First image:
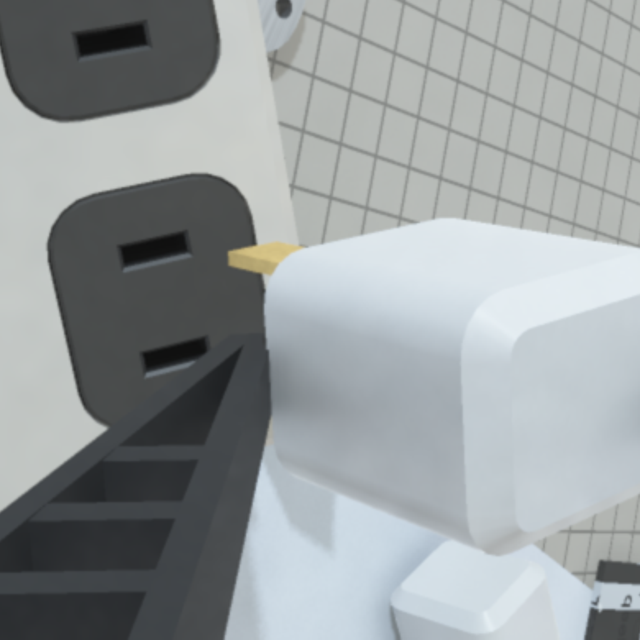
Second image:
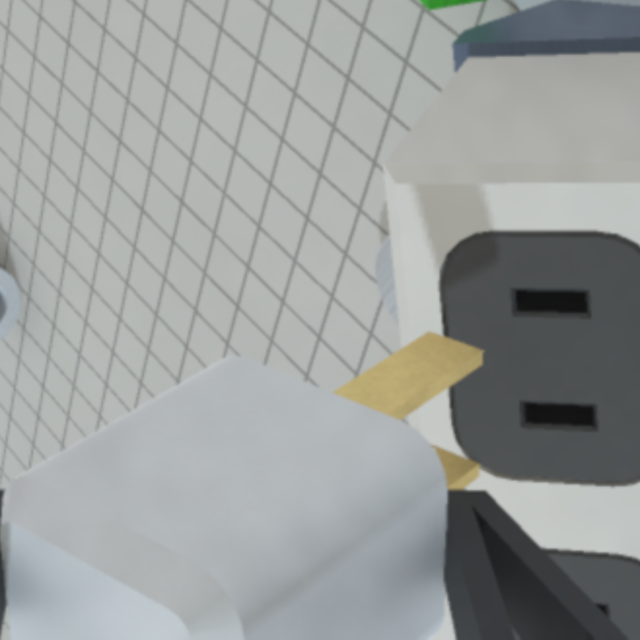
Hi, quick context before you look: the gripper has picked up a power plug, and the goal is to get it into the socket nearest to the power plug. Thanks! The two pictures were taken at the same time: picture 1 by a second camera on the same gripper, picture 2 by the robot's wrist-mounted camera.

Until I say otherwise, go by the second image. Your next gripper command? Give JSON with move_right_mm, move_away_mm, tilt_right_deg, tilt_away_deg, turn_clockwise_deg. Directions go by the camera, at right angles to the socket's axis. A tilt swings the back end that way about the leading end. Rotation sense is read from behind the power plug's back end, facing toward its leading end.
{"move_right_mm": 7.2, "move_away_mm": -3.6, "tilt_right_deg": 20, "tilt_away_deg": -10, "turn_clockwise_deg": -7}
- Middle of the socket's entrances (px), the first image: (165, 304)
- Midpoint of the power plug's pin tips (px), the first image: (255, 310)
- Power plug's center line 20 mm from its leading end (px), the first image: (375, 342)
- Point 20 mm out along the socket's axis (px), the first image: (201, 358)
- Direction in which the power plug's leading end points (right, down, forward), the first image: [-0.69, -0.13, 0.71]
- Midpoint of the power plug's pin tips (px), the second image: (456, 402)
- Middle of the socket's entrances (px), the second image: (554, 360)
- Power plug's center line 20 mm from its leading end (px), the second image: (329, 491)
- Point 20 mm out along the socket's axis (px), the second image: (518, 453)
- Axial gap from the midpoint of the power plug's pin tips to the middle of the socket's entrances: 10 mm
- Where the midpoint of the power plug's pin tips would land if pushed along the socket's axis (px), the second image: (477, 359)
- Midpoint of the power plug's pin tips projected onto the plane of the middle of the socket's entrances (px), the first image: (234, 286)

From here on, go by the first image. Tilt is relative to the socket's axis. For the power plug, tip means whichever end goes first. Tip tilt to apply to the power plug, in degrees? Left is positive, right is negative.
-22°

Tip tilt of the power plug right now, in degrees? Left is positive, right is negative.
+22°
